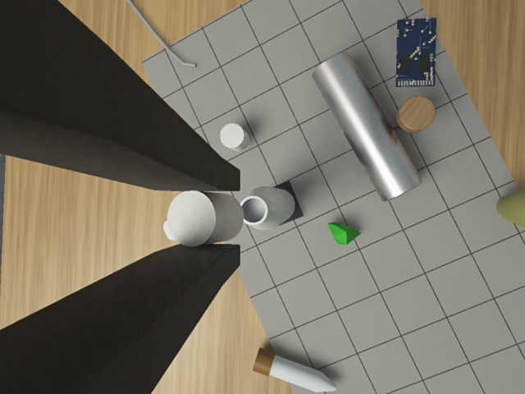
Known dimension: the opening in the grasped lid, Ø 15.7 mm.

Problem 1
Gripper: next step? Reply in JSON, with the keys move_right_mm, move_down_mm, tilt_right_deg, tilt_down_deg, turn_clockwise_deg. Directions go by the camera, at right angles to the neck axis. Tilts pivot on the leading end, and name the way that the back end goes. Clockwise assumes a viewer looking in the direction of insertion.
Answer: {"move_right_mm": 5.1, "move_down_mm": -1.2, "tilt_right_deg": 13, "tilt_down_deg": 2, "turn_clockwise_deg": 0}
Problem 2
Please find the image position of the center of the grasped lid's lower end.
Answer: [222, 217]
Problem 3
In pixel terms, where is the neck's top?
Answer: [253, 210]
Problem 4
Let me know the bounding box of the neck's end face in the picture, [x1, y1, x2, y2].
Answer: [238, 195, 267, 225]
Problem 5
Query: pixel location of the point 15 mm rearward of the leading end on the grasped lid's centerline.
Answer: [202, 218]
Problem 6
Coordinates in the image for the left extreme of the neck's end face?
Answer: [238, 210]
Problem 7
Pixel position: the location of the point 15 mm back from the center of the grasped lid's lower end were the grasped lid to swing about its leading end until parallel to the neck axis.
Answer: [211, 219]
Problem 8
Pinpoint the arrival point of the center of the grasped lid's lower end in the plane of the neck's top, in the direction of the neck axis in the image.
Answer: [243, 212]
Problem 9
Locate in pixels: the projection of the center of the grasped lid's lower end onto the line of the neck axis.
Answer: [234, 214]
